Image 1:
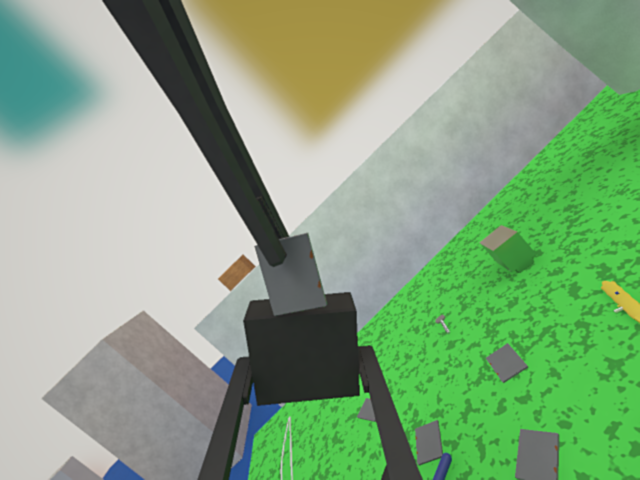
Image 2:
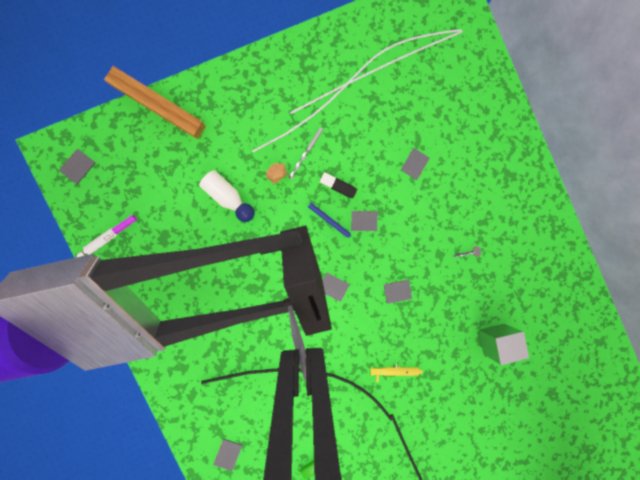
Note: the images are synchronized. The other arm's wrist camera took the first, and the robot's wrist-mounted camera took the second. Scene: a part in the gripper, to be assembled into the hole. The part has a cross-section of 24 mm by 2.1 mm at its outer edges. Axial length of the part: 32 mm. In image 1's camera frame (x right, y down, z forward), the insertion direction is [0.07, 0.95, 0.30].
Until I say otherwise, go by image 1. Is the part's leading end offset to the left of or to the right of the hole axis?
right
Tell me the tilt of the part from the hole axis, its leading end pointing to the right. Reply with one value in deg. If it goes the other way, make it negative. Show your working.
Leading end at [300, 310]
30 mm back along its center line: [282, 243]
If it were straight, that would be at [293, 244]
The difference has a component of 11.9 px to the left
At about 2.43 px/mm, that's 11.9 / 2.43 = 4.9 mm
Its rear end leans asin(4.9 / 30) = 9° that way, so its leading end points to the right
Final answer: 9
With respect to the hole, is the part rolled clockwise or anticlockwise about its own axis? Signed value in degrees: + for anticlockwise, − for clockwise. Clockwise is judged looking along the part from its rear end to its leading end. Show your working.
Across its leading end, its midline runs from [274, 315] to [327, 305]
Matched to the hole, that would run from [273, 317] to [327, 303]
So it's rolled about 12° clockwise
Final answer: -12
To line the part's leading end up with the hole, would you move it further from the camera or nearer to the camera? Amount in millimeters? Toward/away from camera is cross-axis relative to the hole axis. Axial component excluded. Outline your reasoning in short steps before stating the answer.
Image 1: leading end at [300, 310], hole at [297, 301]
Image 2: leading end at [291, 321], hole at [315, 308]
Let g be the gap along the axis, d the offset away from image 1's camera, and s the offset to the right in image 1
s ≈ 0.8 mm
In image 1 it looks -4.0 mm out along the axis: 0.88 g + 0.47 d = -4.0
In image 2 it looks -14.6 mm across the axis (right is positive): 0.98 d + 0.18 s = -14.6
Solving: g = 3.5 mm, d = -15.0 mm
Final answer: 15.0 mm further
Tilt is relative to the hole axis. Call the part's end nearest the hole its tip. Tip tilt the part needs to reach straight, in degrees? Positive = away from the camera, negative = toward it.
+11°
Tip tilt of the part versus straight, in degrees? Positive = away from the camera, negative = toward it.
-11°
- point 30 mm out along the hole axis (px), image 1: [291, 241]
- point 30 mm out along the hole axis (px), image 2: [322, 356]
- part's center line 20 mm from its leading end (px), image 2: [299, 346]
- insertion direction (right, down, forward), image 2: [-0.14, -0.65, 0.75]
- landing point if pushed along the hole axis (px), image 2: [291, 316]
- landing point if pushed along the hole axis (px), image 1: [301, 317]
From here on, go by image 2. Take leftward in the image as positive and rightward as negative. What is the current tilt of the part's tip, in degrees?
9°
